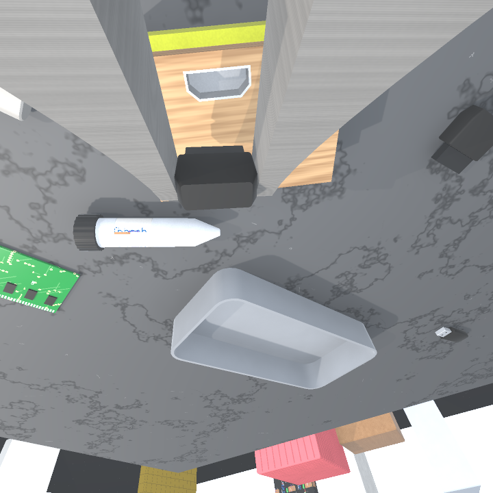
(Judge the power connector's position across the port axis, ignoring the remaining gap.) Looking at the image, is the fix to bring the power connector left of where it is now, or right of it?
The fix is to bring it right.
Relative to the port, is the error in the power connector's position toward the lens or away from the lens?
Away from the lens
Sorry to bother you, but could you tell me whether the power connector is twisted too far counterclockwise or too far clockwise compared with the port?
Clockwise
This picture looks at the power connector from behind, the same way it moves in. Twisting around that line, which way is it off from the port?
Clockwise.
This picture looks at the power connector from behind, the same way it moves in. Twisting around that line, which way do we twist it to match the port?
Counterclockwise.
